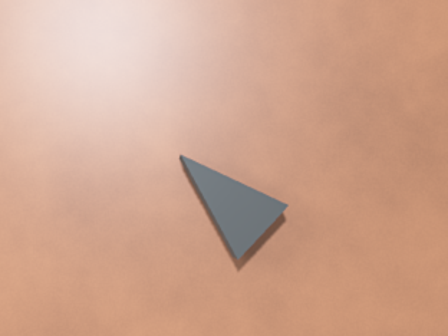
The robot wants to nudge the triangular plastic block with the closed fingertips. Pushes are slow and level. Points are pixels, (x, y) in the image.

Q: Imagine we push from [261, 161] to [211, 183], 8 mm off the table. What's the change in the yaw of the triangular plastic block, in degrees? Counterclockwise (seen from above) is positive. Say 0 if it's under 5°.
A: 26

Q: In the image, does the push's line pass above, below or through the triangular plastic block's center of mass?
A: Above it

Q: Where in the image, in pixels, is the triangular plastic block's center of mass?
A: [233, 206]
